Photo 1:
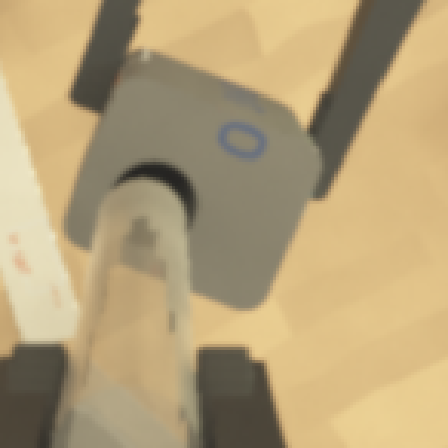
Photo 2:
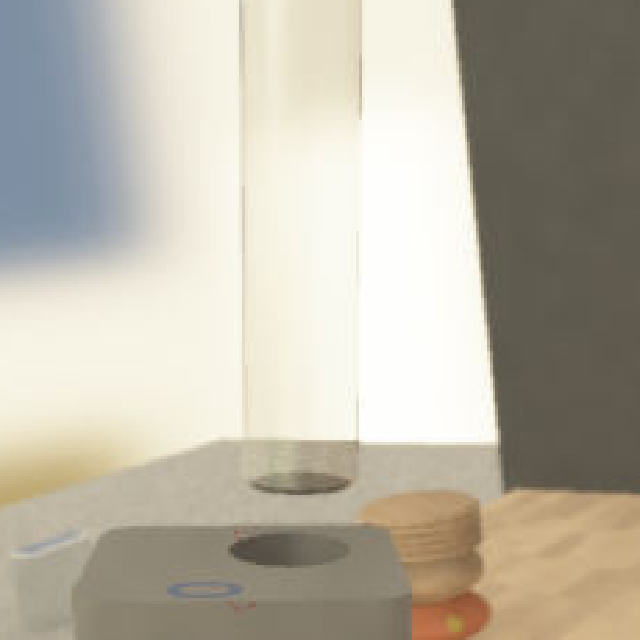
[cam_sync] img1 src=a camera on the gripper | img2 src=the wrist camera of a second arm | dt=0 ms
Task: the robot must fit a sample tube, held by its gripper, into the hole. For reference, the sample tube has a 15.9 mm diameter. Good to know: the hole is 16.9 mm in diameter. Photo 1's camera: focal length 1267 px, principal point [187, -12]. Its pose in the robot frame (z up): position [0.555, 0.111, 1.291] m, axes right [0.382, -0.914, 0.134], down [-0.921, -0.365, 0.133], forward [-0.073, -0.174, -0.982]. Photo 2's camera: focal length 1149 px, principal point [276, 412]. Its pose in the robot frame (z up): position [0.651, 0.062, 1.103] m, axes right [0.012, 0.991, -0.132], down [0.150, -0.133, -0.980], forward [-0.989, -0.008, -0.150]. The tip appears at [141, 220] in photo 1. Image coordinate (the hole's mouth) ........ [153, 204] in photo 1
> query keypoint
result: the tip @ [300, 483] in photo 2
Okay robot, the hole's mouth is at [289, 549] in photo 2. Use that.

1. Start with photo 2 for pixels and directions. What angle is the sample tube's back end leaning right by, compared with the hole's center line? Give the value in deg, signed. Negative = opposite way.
0
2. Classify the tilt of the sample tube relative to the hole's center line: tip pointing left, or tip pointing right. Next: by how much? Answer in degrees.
0°
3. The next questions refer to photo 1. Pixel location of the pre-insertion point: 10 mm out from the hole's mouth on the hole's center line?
[152, 217]
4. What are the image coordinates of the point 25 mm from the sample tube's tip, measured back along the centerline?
[139, 259]
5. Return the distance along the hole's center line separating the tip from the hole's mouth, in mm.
9
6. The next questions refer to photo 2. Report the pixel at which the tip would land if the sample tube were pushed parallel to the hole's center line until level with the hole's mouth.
[300, 546]
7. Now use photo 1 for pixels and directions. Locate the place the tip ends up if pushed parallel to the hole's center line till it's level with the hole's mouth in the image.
[142, 207]
